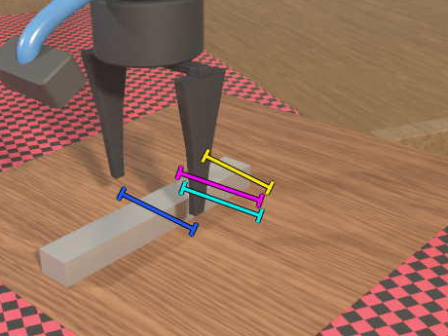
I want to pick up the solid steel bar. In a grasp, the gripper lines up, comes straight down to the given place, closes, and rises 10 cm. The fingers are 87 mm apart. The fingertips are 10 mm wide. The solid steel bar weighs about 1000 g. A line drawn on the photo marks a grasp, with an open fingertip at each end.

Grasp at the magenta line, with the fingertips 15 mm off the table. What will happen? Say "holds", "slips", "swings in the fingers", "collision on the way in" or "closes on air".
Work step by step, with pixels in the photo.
Open fingertips: [179, 172] and [260, 200]
Way in: clear.
The fingers overlap it by 6 mm from their tips.
Width at the pads: 30 mm
Once gripped, the pads press on it about 5° from head-on.
Weight: about 1000 g
Center of mass: [155, 214], 64 mm horizontally from the middle of where it's gripped
That's more twist than the pads can resist.
Answer: swings in the fingers
